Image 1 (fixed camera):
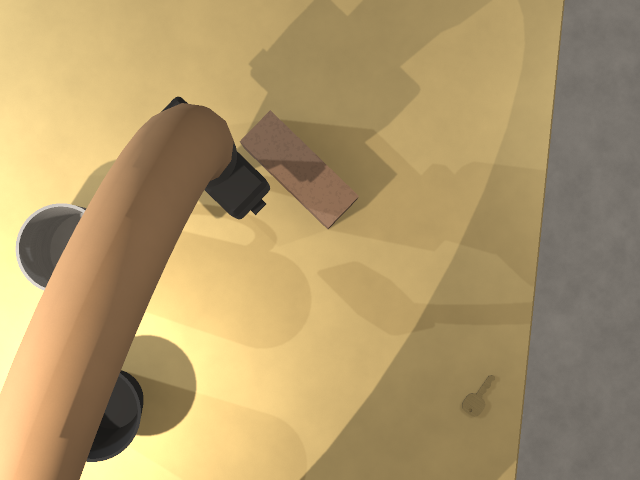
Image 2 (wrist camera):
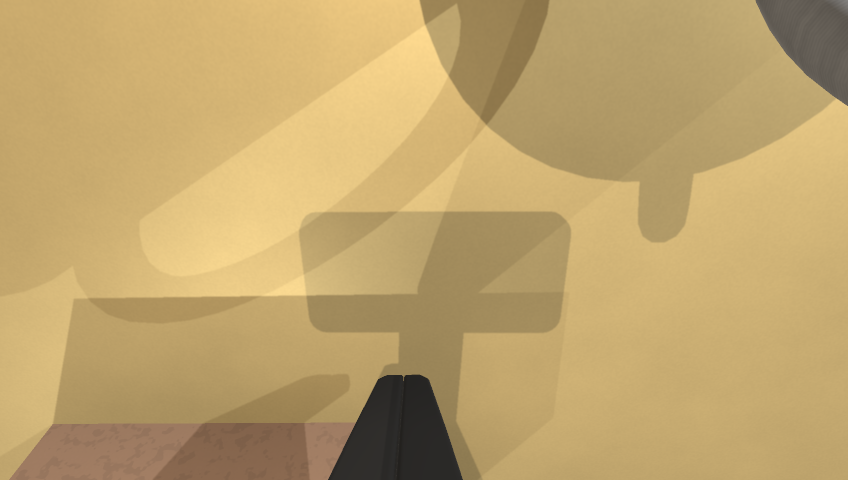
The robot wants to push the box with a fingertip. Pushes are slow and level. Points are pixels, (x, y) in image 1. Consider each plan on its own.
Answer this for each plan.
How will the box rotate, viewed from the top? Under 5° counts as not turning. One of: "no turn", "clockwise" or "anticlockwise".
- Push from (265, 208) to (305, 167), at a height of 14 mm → no turn
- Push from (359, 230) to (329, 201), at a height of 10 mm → no turn
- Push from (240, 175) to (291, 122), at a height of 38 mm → clockwise
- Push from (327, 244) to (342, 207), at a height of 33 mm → anticlockwise
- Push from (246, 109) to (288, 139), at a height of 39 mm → clockwise
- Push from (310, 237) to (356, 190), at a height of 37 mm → anticlockwise
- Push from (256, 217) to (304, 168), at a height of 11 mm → no turn
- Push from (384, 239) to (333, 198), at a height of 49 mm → no turn
